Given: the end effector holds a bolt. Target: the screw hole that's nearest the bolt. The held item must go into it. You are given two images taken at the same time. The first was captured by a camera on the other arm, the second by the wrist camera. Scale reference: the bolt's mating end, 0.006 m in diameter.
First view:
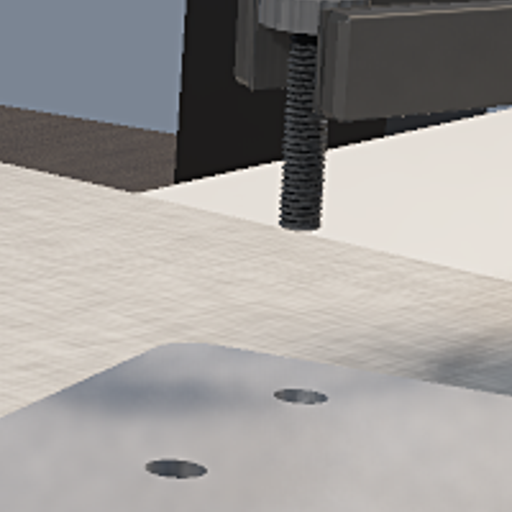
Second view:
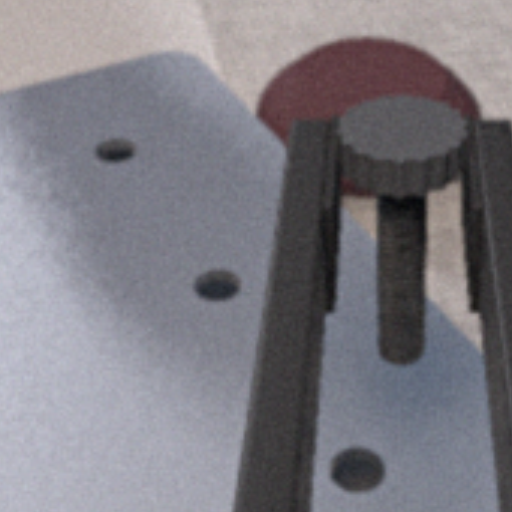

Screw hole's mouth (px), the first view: (301, 396)
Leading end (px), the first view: (299, 226)
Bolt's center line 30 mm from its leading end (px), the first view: (314, 3)
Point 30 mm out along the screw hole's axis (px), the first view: (319, 178)
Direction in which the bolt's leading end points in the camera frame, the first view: [-0.07, 0.92, 0.38]
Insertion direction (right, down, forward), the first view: [-0.09, 0.95, 0.30]
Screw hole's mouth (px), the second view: (357, 469)
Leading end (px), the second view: (401, 350)
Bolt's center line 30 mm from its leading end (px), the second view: (402, 140)
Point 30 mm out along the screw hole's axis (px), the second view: (368, 300)
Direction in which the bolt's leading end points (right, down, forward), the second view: [0.00, 0.88, 0.48]
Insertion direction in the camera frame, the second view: [-0.06, 0.84, 0.53]
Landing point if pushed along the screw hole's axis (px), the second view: (390, 474)
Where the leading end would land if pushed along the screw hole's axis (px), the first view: (286, 388)
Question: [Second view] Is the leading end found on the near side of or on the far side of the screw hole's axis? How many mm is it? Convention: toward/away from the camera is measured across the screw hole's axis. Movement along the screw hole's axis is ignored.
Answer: 0 mm
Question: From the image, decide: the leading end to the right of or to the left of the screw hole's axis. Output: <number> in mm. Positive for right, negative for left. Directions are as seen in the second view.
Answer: 4
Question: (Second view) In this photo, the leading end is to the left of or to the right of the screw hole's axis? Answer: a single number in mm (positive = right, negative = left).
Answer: 4
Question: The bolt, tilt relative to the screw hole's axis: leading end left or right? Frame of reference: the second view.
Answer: Right
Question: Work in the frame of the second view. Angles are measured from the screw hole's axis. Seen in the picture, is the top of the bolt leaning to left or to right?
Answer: left
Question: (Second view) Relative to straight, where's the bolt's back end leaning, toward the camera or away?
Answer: It's leaning away from the camera.
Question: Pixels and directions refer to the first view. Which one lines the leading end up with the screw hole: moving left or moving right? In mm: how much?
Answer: Right, 2 mm
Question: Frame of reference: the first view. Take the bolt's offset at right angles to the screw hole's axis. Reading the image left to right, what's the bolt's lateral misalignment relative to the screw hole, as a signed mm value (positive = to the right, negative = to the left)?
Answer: -2 mm
